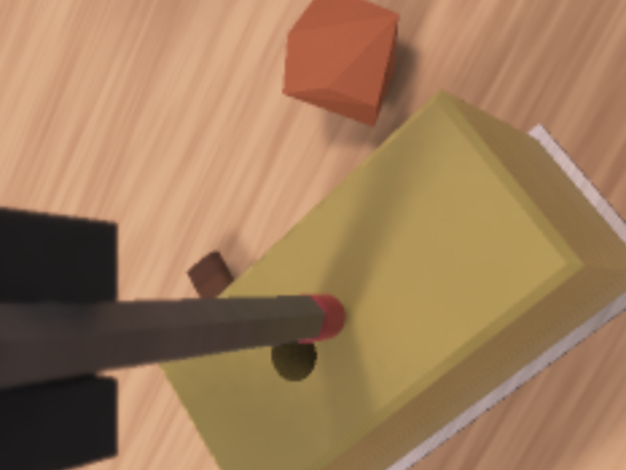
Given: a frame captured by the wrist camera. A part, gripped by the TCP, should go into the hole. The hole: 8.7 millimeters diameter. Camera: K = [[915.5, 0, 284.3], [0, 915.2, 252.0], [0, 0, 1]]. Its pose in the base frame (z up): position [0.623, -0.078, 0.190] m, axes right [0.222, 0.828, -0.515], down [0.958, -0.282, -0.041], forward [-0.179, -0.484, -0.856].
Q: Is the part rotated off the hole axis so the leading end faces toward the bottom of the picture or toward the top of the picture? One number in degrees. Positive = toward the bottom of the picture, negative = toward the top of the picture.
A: -1

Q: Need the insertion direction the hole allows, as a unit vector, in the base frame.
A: [0.00, 0.00, -1.00]

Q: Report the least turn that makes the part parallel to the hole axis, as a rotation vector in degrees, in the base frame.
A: [9, -3, 0]

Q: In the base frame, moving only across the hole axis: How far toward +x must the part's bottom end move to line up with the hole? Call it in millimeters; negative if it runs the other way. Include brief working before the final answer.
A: Move toward the bottom of the picture ≈ 5.9 mm, along [0.98, -0.17, 0.00]
Move away from the viewer ≈ 7.7 mm, along [-0.17, -0.98, 0.00]
x: 5.9 × 0.98 + 7.7 × -0.17 = 4.5 mm
Final answer: 4.5

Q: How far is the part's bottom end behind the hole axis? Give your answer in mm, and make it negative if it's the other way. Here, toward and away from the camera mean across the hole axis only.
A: -7.7

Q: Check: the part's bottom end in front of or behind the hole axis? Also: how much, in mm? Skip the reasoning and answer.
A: 7.7 mm in front

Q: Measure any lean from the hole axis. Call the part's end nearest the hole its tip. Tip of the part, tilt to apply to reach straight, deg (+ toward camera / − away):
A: 9°

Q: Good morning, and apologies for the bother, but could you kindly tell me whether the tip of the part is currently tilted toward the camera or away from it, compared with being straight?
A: Away

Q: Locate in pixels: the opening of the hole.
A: (293, 355)

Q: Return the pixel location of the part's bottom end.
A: (325, 316)

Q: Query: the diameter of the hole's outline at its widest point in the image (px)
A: 53

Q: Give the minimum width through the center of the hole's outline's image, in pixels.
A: 45

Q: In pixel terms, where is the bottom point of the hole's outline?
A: (295, 381)

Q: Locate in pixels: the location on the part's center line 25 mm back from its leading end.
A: (264, 322)

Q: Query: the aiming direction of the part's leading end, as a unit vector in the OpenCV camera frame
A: [0.37, 0.03, 0.93]

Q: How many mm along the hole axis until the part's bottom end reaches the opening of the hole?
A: 2.1 mm

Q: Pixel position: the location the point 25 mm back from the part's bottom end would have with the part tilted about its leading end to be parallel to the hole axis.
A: (238, 319)

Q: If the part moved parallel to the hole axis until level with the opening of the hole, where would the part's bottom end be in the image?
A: (331, 316)

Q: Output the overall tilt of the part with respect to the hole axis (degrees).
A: 9
